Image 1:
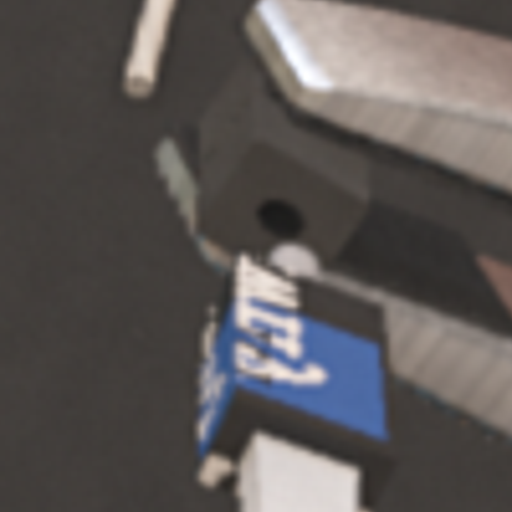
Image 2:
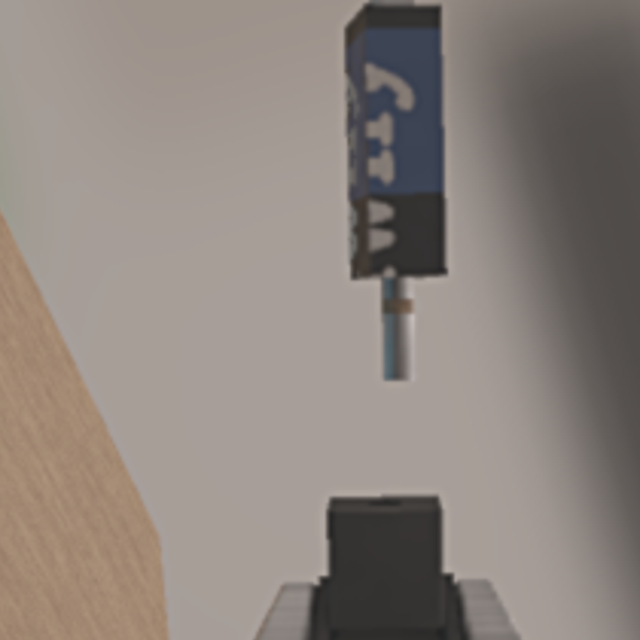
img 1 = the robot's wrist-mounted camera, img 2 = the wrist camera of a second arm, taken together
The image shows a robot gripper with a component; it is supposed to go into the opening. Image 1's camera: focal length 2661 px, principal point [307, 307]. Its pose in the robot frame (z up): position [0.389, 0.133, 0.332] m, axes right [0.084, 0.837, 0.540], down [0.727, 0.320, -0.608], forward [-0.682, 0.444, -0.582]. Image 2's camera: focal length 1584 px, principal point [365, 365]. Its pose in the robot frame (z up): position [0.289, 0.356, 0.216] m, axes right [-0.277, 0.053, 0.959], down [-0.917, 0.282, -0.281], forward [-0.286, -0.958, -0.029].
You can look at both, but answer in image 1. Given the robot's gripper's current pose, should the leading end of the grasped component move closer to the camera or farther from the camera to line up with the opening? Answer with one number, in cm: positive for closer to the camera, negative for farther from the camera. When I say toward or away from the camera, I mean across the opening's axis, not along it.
-0.12
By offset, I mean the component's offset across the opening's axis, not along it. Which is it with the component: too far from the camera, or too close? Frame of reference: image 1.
Too close to the camera, 1.2 mm.
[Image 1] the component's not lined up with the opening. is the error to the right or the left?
to the right
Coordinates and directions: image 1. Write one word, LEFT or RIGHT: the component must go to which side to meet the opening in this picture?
LEFT
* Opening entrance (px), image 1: [281, 218]
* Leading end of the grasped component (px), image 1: [294, 263]
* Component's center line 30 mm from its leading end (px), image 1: [297, 455]
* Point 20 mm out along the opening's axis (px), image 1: [282, 330]
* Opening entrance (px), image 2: [384, 503]
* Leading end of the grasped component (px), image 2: [399, 380]
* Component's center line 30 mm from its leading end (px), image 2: [391, 39]
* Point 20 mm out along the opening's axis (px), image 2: [379, 278]
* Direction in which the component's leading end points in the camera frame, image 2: [0.02, 1.00, 0.04]
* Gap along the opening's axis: 1.09 cm
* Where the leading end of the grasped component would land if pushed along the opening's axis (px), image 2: [401, 503]
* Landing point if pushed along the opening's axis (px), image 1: [293, 205]
